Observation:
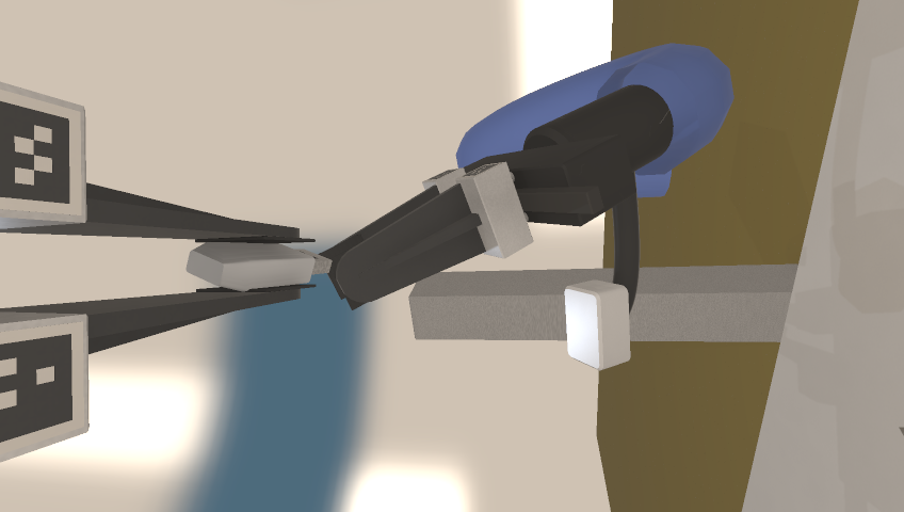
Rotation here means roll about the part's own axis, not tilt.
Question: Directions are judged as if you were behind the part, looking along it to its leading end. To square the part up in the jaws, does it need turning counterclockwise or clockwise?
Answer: counterclockwise
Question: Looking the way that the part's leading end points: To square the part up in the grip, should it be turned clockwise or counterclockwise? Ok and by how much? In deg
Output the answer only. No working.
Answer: counterclockwise, 20°
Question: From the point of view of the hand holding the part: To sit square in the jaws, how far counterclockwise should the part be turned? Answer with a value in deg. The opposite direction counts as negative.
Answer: 20
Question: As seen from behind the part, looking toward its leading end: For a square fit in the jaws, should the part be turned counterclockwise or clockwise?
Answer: counterclockwise
